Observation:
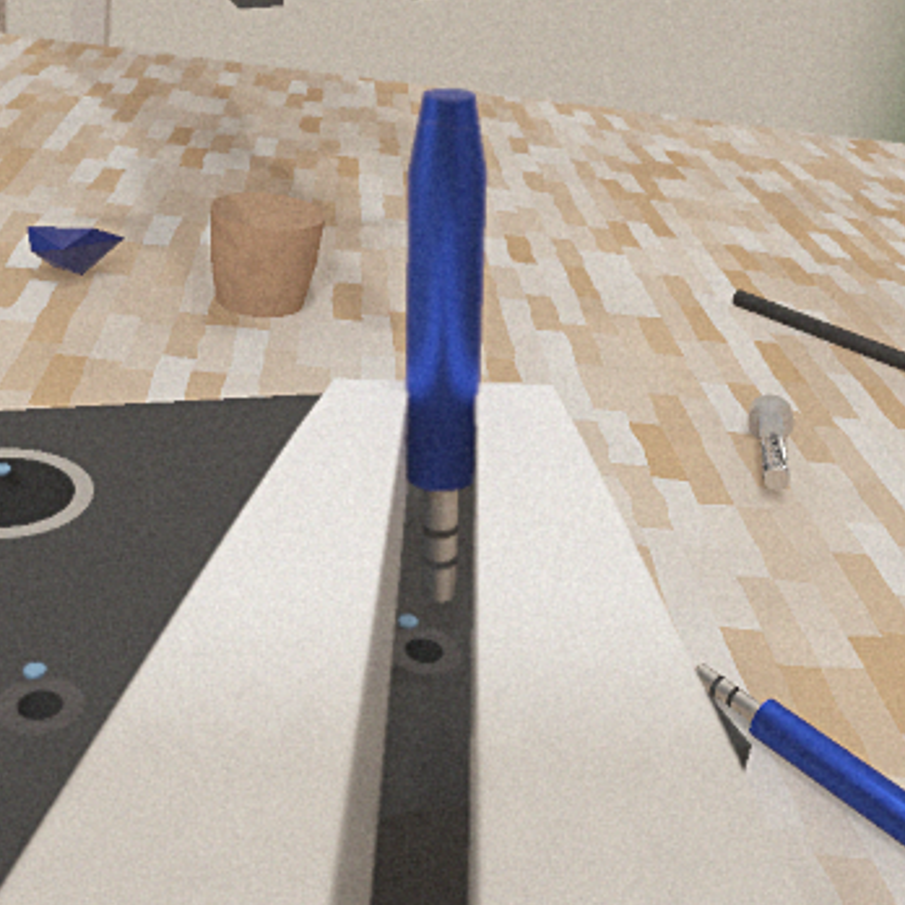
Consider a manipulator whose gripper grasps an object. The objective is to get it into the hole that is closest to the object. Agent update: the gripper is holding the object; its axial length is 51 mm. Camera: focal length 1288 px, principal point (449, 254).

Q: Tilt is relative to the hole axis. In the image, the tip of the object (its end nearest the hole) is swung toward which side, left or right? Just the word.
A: right
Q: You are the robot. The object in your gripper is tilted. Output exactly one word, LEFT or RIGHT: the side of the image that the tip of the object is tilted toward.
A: RIGHT
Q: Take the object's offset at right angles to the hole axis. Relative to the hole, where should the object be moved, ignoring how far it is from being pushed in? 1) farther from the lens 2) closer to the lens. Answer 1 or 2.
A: 1
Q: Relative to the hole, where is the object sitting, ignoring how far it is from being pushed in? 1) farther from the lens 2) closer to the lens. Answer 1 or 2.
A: 2
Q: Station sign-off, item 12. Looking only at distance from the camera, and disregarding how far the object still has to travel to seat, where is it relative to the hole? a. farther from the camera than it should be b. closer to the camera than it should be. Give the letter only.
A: b
